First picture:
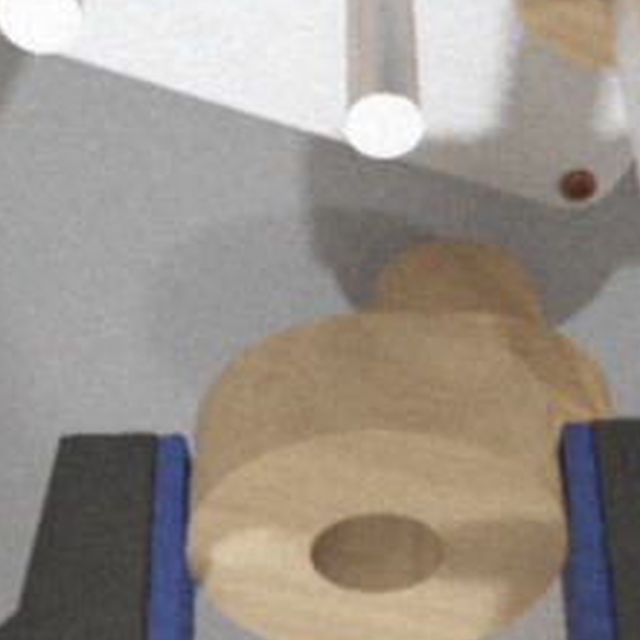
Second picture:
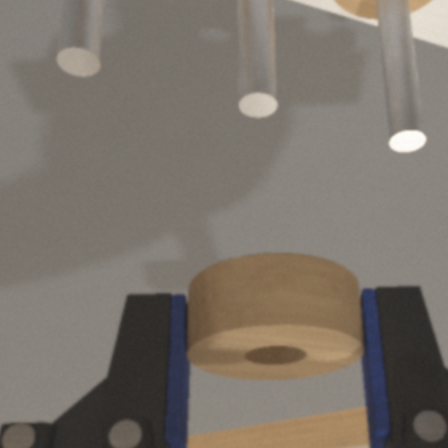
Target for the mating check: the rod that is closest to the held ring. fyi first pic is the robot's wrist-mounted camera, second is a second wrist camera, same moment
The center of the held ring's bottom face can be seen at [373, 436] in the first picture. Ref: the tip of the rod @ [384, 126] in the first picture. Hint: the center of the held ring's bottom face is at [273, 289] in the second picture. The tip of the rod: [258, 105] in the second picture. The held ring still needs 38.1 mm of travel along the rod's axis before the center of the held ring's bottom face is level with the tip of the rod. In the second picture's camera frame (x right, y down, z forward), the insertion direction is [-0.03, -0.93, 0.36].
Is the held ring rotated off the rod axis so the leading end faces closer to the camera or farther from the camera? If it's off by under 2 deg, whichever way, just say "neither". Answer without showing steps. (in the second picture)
neither
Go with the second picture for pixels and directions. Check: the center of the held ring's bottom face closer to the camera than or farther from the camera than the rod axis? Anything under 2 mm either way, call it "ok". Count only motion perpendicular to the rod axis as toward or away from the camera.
ok
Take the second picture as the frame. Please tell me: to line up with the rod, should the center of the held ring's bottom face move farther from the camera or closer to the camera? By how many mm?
farther, 0.9 mm
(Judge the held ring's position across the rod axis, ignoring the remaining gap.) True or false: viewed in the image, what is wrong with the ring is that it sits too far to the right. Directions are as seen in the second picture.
True
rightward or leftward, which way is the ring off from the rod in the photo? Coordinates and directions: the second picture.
rightward
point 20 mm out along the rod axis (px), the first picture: [390, 271]
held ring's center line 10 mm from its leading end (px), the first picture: [376, 536]
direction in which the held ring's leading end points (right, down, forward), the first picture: [-0.03, -0.78, 0.63]
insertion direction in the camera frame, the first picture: [-0.03, -0.78, 0.63]
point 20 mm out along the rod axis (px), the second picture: [260, 198]
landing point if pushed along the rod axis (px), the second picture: [268, 102]
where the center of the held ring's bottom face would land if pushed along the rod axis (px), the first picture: [364, 134]
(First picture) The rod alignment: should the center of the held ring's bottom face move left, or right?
right
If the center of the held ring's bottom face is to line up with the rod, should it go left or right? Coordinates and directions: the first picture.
right
